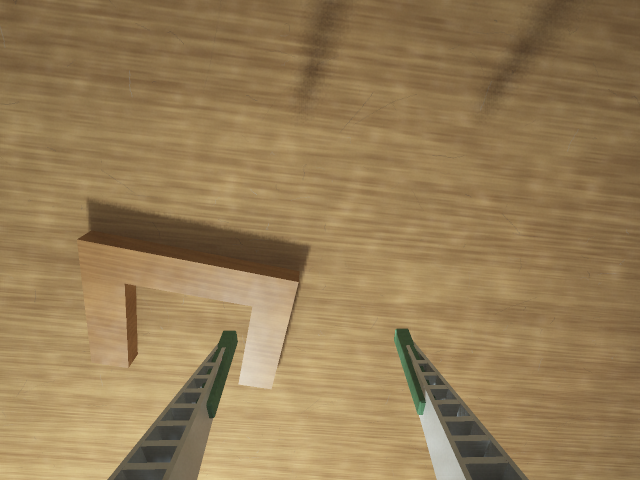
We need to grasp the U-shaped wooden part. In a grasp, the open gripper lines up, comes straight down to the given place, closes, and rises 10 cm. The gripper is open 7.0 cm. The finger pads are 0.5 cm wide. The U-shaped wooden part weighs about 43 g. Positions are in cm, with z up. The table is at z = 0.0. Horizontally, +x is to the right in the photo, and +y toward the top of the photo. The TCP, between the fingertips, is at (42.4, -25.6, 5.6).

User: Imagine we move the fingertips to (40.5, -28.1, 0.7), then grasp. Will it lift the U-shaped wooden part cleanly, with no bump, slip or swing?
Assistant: Yes
